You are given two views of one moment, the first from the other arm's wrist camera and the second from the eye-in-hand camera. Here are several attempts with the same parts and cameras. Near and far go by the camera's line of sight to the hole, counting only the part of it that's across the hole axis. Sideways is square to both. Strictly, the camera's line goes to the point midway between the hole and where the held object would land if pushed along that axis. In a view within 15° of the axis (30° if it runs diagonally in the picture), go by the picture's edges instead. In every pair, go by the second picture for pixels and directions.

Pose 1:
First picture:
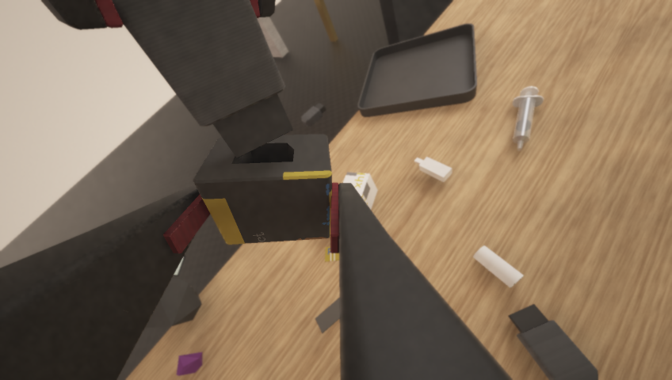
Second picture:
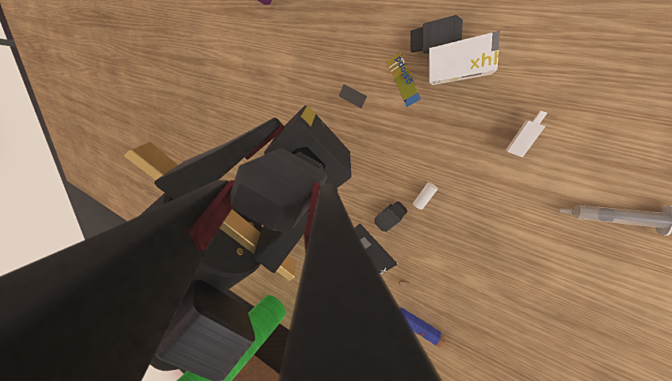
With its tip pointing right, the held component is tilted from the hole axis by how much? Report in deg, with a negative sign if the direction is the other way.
14
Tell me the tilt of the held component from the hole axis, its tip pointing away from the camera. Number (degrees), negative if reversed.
8

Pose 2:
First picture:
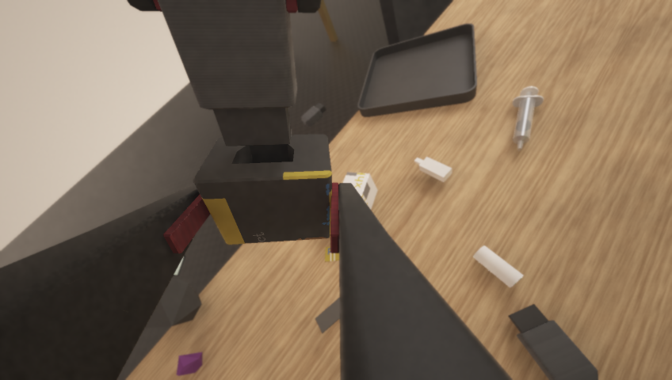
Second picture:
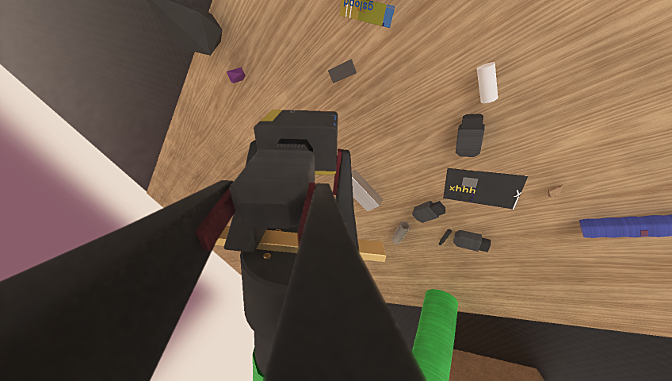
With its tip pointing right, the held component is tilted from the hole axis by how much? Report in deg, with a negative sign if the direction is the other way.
0
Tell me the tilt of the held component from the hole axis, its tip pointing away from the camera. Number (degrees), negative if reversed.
0

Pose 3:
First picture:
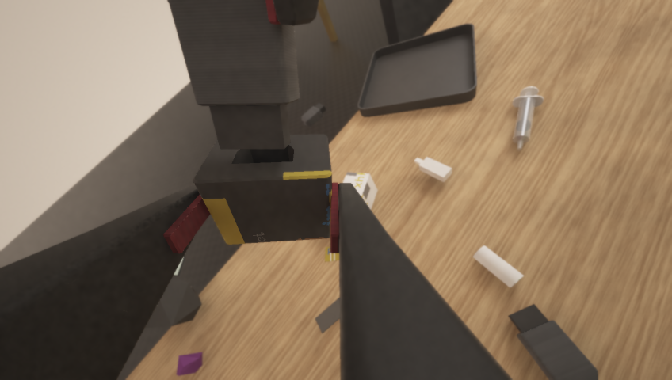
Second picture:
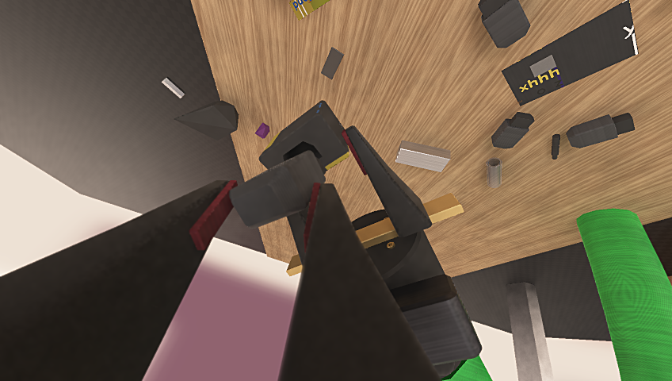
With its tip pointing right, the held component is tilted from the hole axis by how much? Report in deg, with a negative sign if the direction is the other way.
13
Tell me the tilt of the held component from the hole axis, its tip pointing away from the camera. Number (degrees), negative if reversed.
9

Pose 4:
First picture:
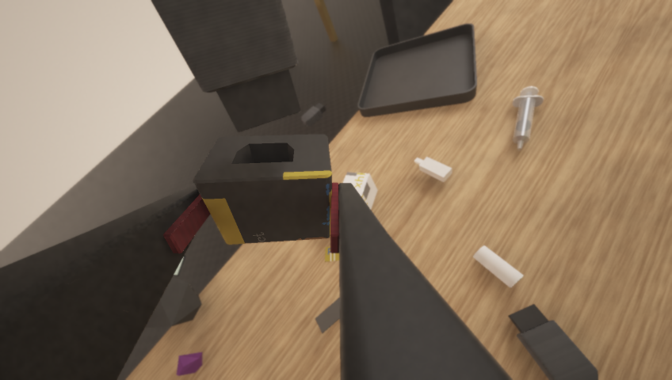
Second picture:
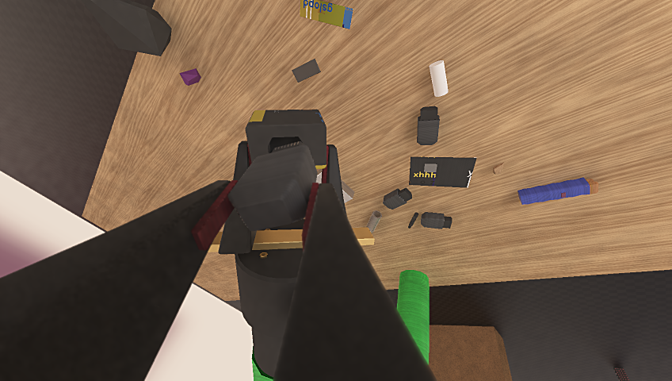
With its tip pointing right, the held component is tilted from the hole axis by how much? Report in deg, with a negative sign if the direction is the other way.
11

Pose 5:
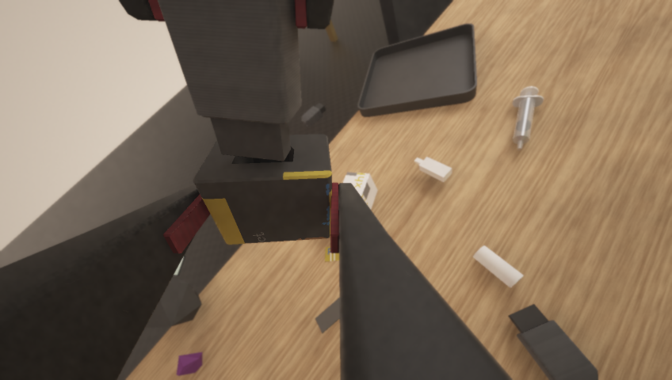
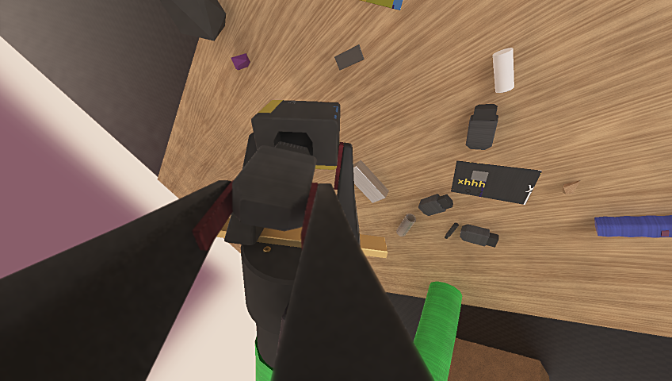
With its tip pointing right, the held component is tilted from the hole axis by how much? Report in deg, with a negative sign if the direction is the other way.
0
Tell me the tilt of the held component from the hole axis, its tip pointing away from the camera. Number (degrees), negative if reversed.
4

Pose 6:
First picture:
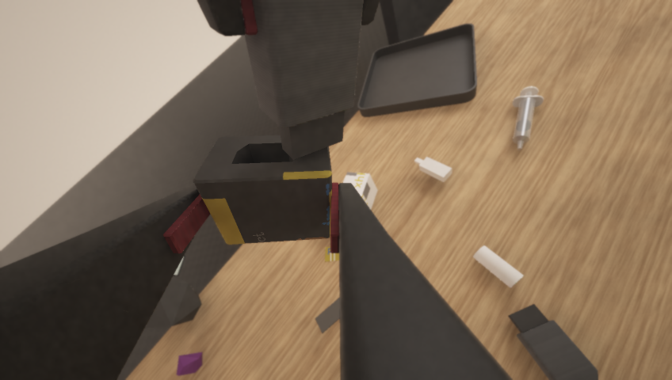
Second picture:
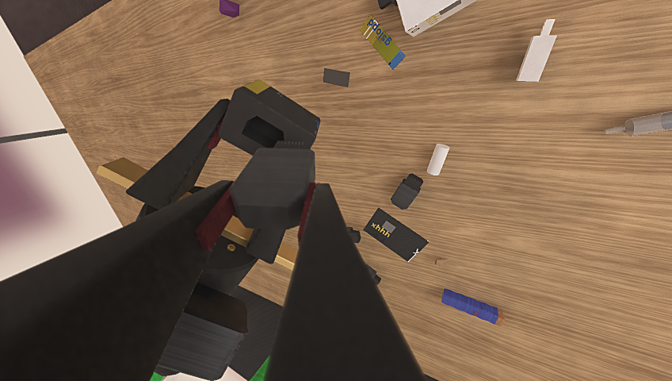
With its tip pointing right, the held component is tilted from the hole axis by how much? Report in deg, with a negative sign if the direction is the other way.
1
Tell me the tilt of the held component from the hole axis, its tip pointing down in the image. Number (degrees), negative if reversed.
-3
